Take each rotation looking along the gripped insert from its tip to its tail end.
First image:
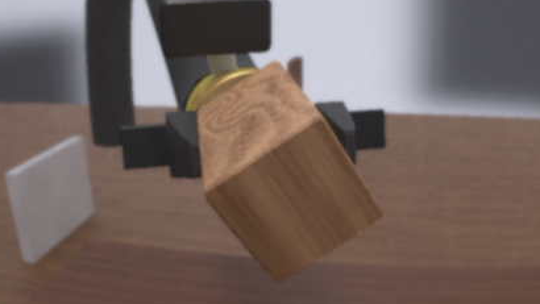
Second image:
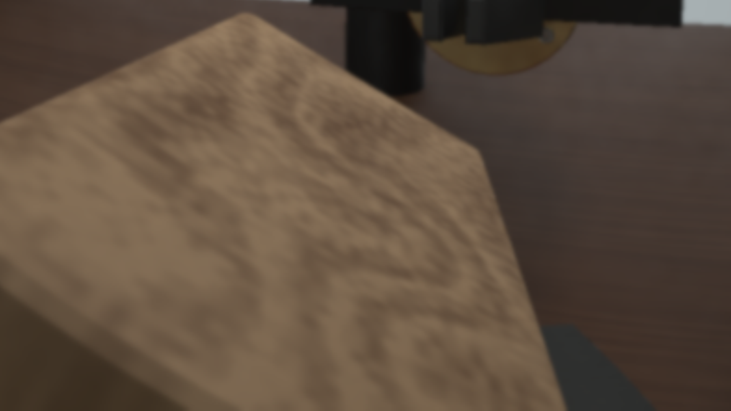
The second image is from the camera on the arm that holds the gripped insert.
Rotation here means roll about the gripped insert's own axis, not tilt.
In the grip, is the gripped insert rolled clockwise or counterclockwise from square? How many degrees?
counterclockwise, 31 degrees
